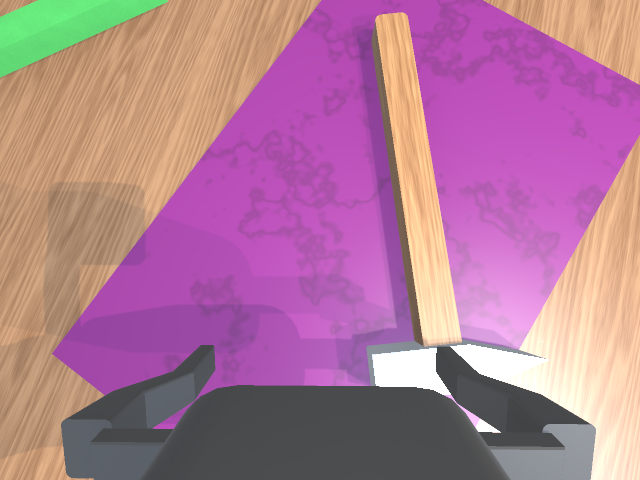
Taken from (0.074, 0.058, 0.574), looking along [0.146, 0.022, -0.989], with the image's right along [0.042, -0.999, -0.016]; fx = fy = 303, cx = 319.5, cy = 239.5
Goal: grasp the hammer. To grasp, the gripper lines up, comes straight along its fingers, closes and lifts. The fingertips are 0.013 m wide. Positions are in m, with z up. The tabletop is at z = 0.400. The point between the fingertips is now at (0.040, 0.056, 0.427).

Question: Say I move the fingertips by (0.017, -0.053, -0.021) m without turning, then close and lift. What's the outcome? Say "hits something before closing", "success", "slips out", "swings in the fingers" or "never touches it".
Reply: success

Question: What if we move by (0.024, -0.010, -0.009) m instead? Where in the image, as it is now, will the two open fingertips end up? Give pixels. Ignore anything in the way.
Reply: (245, 305) and (449, 306)

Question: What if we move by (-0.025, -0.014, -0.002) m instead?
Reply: (241, 414) and (465, 417)
